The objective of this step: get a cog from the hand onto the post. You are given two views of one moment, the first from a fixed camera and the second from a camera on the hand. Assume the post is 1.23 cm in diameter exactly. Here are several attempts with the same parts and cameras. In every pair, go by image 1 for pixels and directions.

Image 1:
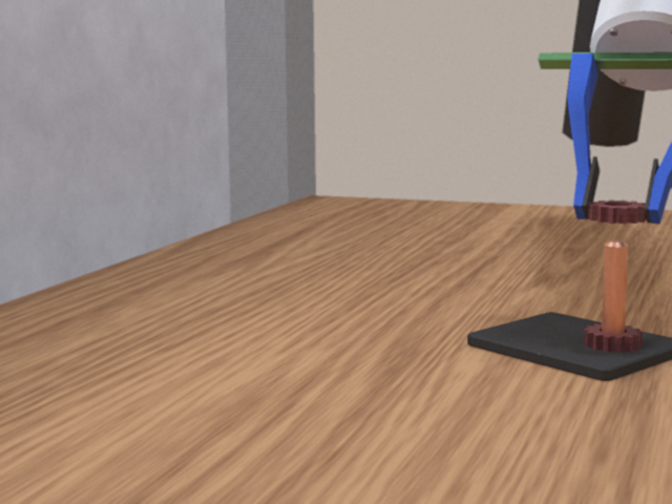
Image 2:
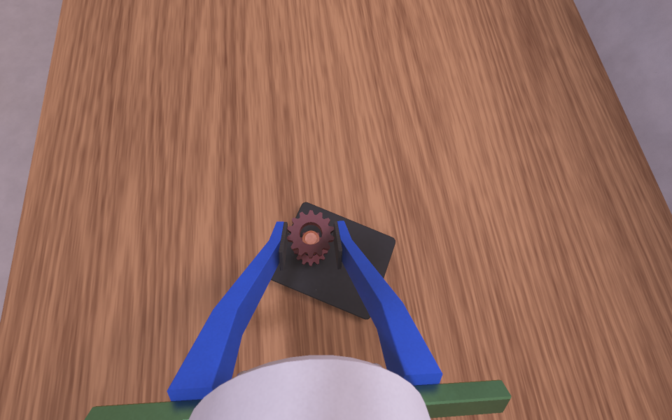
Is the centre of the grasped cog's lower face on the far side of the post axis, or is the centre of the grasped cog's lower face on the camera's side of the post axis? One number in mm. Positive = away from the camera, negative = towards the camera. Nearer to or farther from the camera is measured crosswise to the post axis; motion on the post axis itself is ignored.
0.0
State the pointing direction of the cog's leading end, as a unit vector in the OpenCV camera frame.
[0.01, 0.98, 0.19]

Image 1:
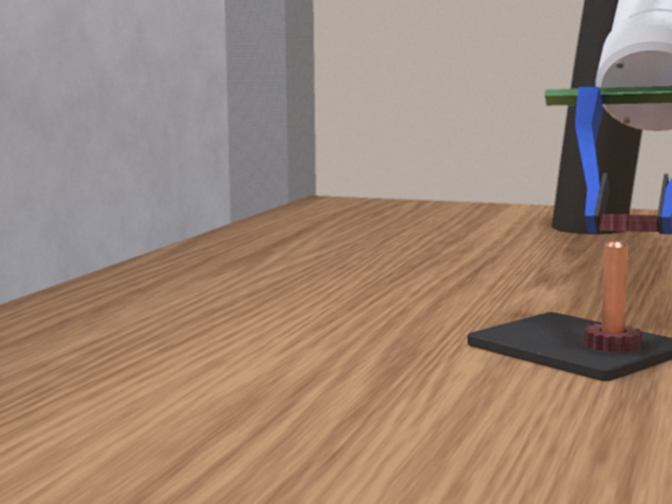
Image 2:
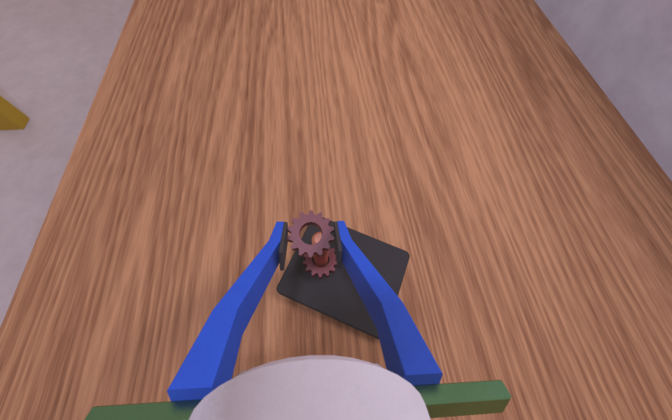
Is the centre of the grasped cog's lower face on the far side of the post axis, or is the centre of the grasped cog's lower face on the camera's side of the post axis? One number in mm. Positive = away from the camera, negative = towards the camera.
-1.4
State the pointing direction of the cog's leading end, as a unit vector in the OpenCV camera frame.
[-0.03, 1.00, 0.00]

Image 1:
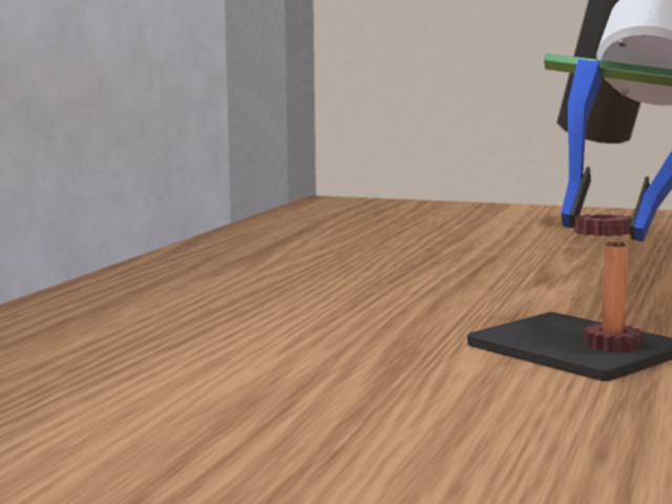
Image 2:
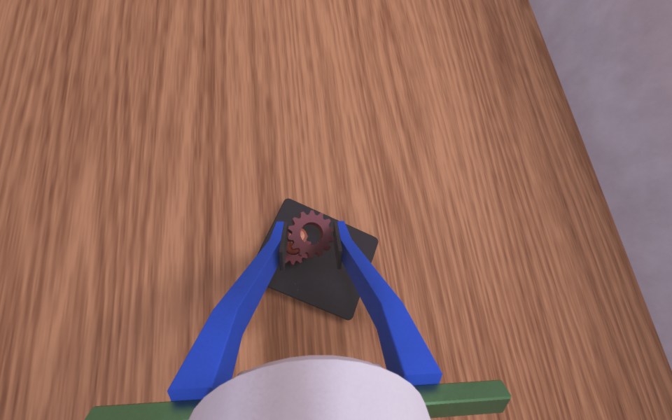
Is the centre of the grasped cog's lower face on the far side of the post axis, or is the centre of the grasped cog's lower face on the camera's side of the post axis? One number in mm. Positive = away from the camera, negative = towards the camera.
2.0
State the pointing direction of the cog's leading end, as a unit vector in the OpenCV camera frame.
[0.02, 0.99, 0.15]

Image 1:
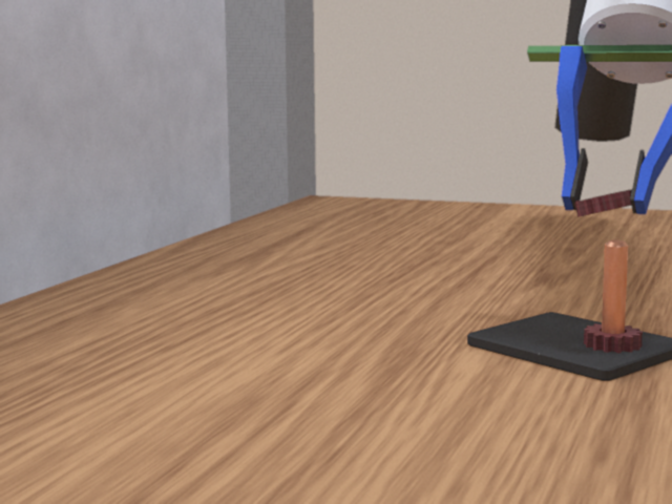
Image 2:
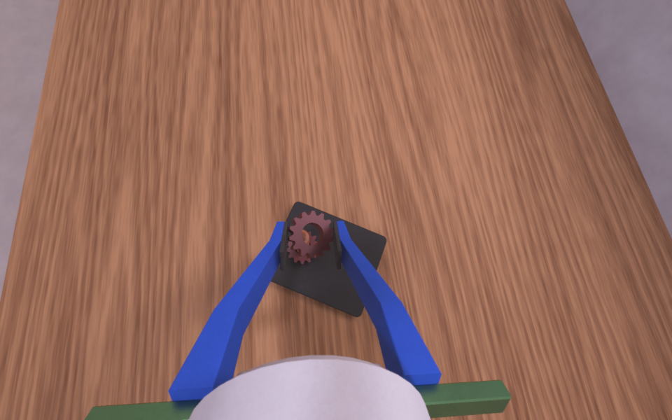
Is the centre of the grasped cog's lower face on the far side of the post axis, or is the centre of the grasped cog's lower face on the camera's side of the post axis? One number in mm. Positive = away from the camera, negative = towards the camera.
2.8
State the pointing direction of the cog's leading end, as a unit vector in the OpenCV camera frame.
[0.21, 0.98, -0.02]

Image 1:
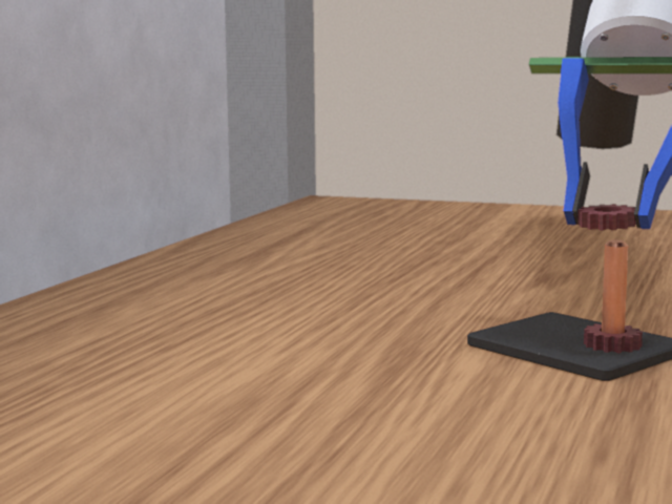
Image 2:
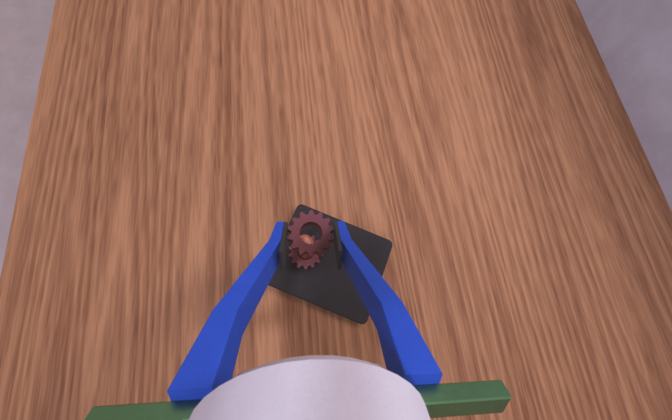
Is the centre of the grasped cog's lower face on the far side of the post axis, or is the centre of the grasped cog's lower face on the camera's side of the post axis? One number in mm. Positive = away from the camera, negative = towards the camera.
-2.3
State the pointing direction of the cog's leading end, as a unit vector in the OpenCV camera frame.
[0.06, 0.97, 0.22]

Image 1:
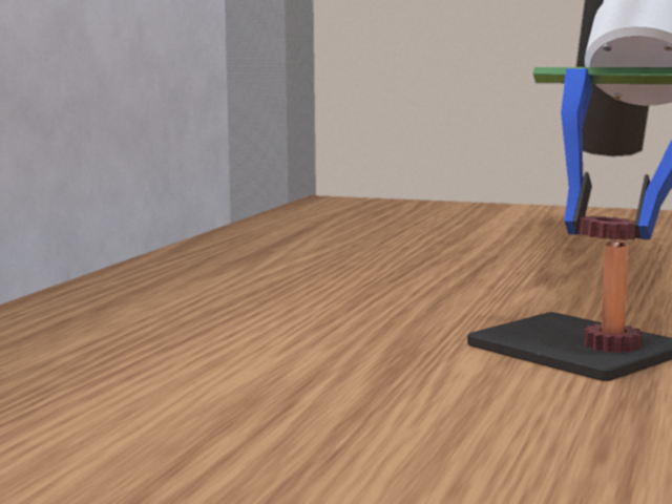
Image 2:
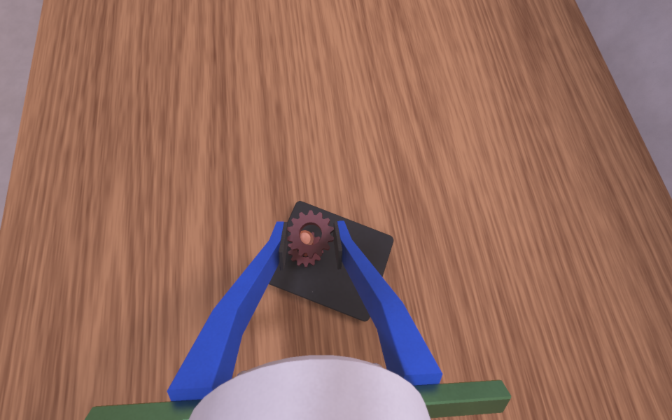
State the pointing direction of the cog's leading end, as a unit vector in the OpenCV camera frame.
[-0.06, 0.98, 0.17]
